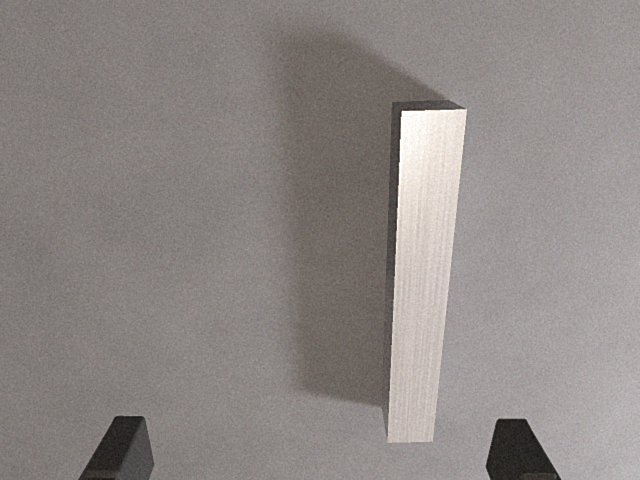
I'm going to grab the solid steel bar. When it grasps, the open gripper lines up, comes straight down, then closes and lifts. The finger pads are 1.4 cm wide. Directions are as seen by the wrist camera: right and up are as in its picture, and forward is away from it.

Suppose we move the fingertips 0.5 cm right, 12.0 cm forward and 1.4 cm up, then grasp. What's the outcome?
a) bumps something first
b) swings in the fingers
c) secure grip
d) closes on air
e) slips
a

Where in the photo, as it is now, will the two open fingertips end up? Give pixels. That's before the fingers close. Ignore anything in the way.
(249, 309) and (411, 310)

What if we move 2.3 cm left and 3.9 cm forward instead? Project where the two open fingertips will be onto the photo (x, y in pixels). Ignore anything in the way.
(123, 388) and (375, 390)

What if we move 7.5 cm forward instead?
(219, 359) and (421, 361)
